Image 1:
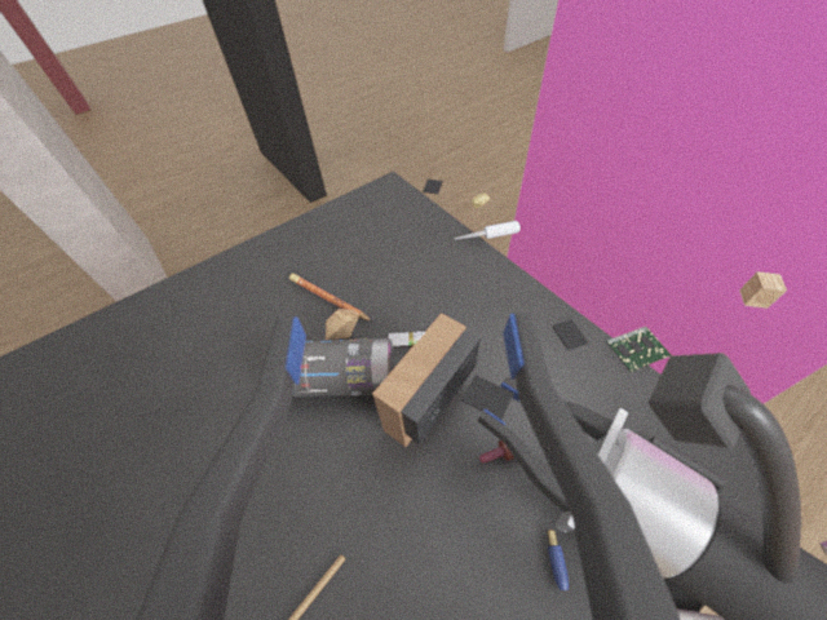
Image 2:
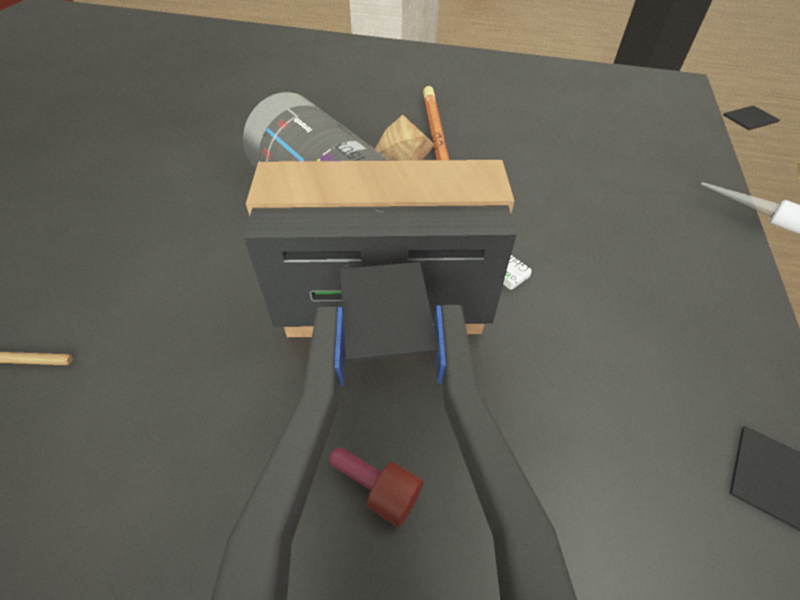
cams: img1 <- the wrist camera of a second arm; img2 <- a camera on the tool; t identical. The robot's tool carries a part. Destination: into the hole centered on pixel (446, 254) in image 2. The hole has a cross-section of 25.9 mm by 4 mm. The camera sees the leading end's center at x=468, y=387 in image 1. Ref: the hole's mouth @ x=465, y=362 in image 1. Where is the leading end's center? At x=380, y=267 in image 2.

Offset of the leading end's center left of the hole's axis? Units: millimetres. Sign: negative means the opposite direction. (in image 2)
+21.4

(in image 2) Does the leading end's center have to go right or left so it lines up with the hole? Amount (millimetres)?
right, 21.4 mm

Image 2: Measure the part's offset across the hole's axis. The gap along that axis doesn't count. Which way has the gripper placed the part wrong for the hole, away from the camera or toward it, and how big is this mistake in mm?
Toward the camera, 12.1 mm.

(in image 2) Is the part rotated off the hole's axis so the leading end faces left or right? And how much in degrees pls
left, 6°

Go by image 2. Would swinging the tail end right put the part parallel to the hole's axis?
no
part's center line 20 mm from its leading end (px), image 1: x=492, y=399
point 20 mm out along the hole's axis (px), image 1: x=486, y=375
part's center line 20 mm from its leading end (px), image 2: x=387, y=319
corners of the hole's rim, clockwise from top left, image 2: x=408, y=251, x=484, y=250, x=483, y=258, x=408, y=259
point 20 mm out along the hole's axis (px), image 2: x=452, y=299
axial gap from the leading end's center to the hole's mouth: 15.6 mm
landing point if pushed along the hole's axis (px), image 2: x=380, y=232
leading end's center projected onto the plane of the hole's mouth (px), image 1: x=451, y=376

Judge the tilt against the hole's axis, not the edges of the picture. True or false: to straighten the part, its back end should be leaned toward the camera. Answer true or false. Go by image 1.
true

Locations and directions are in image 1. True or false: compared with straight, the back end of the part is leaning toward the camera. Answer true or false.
false
